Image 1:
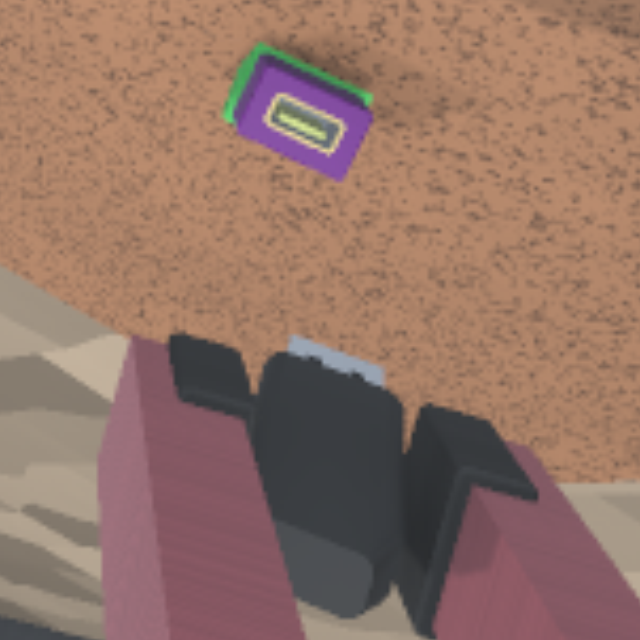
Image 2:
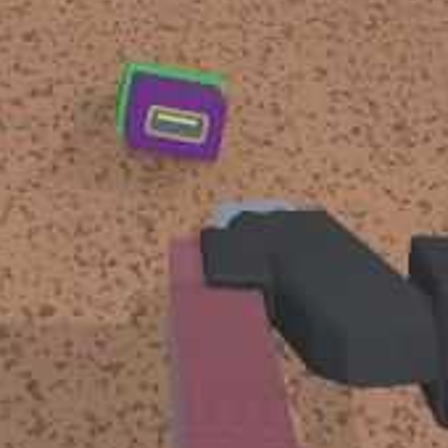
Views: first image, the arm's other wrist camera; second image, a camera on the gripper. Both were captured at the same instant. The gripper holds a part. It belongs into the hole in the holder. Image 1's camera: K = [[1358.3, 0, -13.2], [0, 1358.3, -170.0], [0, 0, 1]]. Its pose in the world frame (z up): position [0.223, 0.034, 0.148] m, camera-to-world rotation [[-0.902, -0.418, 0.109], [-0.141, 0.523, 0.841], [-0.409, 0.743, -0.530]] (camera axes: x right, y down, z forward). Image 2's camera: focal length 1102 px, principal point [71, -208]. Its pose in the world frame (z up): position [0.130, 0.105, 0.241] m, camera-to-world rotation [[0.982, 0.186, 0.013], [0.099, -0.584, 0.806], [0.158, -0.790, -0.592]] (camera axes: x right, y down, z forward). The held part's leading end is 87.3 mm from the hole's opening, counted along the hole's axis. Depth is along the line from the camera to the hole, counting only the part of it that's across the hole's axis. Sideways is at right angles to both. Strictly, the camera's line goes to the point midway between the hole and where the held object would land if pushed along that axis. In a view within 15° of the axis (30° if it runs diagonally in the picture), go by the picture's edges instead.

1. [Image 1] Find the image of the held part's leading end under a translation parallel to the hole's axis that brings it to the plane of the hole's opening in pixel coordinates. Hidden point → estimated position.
[277, 180]
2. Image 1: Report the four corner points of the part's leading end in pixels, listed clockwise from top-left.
[292, 333], [384, 367], [375, 400], [282, 365]
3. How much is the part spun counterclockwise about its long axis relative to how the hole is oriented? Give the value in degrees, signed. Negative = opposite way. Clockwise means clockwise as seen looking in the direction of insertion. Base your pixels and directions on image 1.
10
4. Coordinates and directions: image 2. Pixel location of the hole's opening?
[177, 124]
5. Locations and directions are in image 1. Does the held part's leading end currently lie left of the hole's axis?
yes
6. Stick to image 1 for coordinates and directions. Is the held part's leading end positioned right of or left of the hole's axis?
left
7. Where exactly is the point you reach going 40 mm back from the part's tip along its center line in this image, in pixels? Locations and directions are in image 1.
[312, 522]
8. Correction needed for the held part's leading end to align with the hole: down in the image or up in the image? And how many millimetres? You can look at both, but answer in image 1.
up, 11.2 mm
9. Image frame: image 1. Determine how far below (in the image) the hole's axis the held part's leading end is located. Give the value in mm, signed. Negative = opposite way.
11.2
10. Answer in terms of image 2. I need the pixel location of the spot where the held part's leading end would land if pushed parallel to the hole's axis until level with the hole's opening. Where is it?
[186, 73]
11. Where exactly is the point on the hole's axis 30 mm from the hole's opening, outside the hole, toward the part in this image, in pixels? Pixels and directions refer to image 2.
[192, 167]
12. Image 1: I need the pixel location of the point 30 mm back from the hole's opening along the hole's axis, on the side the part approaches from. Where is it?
[323, 164]
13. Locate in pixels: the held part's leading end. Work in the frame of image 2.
[251, 214]
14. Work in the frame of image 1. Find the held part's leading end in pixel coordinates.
[333, 366]
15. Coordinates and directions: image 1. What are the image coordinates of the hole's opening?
[304, 123]
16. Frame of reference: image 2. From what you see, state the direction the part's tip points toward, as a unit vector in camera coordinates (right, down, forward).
[-0.18, 0.03, 0.98]
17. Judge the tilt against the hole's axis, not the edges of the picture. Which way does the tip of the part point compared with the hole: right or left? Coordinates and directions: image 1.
Right
